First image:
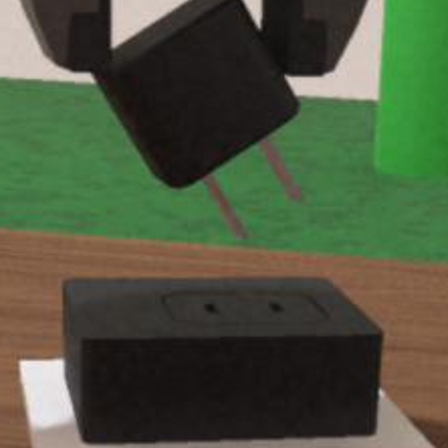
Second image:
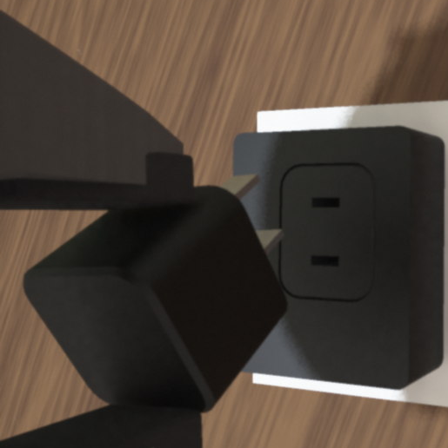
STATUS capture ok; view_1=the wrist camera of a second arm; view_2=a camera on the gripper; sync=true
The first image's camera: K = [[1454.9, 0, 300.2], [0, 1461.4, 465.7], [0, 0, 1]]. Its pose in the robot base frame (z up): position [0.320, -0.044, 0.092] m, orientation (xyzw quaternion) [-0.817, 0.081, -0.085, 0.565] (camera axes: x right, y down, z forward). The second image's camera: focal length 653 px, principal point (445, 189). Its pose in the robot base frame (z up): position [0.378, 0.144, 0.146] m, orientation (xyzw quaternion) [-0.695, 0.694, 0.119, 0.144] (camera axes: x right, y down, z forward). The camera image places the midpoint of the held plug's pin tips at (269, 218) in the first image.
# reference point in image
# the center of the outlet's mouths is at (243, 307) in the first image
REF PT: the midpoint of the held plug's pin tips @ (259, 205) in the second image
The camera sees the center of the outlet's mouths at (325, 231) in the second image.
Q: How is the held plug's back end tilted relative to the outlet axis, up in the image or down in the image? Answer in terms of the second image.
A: Down
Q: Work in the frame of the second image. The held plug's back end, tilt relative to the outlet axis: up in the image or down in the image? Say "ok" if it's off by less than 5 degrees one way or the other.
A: Down
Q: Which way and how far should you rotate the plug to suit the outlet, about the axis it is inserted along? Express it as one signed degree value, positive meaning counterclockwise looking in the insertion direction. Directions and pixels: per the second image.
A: -4°
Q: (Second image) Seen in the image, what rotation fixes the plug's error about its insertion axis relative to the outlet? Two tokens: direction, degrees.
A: clockwise 4
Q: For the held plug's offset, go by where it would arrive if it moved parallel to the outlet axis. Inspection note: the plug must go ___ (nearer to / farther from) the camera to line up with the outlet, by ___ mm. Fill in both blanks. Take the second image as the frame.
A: Nearer to, 5 mm
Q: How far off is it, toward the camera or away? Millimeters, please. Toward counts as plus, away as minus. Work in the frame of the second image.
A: -5 mm
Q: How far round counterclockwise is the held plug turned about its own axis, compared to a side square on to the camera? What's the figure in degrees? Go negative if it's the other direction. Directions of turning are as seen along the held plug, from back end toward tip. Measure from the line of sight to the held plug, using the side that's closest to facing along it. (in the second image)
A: -31
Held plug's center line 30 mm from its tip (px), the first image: (188, 78)
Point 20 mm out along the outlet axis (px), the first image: (247, 202)
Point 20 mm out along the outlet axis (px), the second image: (268, 234)
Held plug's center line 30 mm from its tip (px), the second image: (159, 303)
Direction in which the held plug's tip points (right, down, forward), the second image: [0.31, -0.51, 0.81]
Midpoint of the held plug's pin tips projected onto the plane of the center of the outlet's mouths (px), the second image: (305, 206)
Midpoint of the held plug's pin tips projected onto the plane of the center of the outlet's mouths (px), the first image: (266, 300)
